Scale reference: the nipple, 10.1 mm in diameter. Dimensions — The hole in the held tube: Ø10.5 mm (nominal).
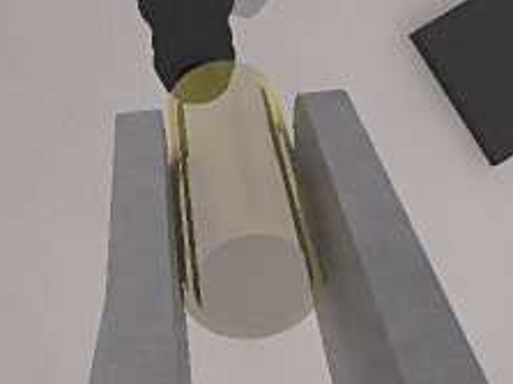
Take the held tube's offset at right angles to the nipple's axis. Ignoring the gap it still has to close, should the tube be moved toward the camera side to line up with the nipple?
No
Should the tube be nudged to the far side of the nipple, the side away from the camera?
Yes
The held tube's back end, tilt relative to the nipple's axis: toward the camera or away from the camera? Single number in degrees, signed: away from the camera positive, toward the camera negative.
-12.4
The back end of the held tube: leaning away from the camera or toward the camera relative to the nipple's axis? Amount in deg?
toward, 12.4°
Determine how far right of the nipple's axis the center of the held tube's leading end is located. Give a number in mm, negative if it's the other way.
2
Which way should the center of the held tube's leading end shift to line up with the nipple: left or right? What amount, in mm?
left, 2 mm
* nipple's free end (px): (197, 79)
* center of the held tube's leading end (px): (223, 110)
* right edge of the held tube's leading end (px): (279, 102)
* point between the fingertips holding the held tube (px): (232, 161)
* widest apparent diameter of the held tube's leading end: 114 px
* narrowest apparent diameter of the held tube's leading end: 98 px
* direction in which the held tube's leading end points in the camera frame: [-0.09, -0.51, 0.85]
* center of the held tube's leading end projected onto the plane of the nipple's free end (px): (216, 70)
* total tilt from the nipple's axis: 12.4°
